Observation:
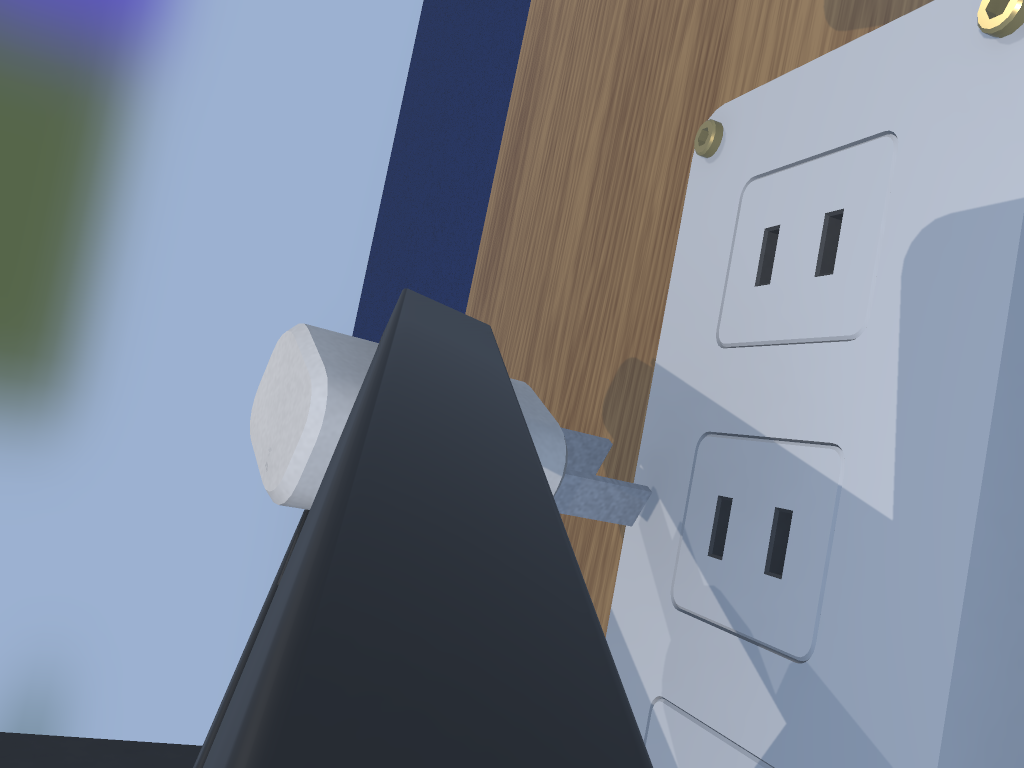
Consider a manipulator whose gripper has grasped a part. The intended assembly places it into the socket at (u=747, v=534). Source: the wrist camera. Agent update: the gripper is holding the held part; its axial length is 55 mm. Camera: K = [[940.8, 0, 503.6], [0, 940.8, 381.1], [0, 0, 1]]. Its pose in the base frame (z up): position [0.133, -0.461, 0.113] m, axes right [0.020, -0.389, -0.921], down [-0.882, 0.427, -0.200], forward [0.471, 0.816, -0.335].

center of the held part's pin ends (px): (621, 481)
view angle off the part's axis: 50.7°
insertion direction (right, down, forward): [0.92, 0.20, 0.33]
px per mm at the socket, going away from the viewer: 4.7
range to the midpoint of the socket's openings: 12.6 cm
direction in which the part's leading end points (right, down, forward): [0.83, 0.22, 0.51]
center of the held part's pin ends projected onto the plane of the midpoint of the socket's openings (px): (652, 487)
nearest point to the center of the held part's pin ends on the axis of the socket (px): (711, 528)

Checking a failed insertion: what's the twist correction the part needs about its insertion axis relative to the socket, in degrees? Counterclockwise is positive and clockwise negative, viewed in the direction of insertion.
28.0°

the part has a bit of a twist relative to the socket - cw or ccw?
cw

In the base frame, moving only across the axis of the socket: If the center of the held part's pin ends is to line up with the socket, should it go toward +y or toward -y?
-y

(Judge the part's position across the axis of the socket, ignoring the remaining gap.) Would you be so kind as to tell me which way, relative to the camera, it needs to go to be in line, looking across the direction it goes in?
Toward the camera

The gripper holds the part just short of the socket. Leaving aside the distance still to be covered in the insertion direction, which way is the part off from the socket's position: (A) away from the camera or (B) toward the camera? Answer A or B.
A

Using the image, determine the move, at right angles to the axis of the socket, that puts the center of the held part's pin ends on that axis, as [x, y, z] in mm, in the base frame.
[-14.3, -22.0, 0.0]

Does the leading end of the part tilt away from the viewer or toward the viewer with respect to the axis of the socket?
away

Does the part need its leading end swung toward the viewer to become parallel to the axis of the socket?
yes

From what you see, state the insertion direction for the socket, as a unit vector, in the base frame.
[0.00, 0.00, -1.00]

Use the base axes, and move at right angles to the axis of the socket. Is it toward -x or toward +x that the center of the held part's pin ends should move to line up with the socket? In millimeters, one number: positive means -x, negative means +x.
+14.3
